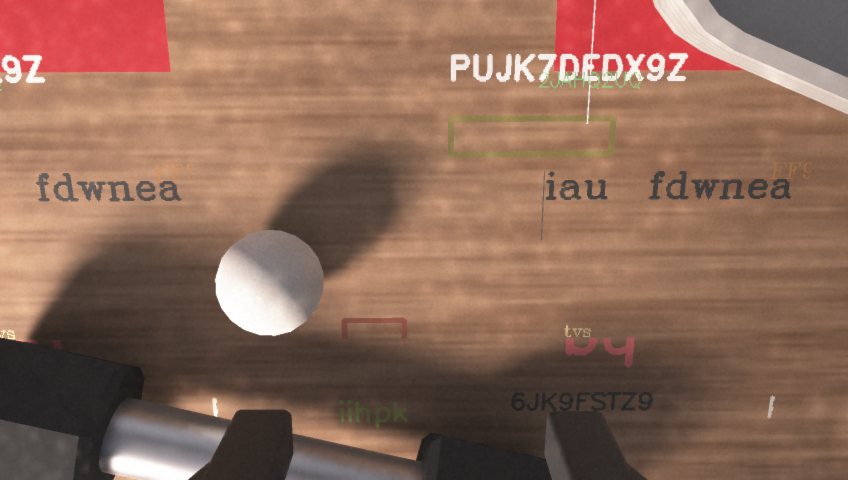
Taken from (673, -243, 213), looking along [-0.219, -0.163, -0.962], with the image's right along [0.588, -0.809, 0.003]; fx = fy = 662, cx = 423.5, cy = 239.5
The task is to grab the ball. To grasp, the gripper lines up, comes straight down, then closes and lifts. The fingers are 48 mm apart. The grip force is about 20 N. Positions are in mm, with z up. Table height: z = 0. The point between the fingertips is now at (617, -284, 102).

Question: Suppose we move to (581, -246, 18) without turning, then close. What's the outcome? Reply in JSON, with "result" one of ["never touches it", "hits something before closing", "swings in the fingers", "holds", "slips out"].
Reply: {"result": "holds"}

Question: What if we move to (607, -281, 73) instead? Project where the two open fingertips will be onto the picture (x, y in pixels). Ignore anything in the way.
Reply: (285, 388) and (489, 389)

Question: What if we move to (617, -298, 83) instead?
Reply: (363, 421) and (581, 422)

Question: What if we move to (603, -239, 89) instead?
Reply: (83, 330) and (320, 332)
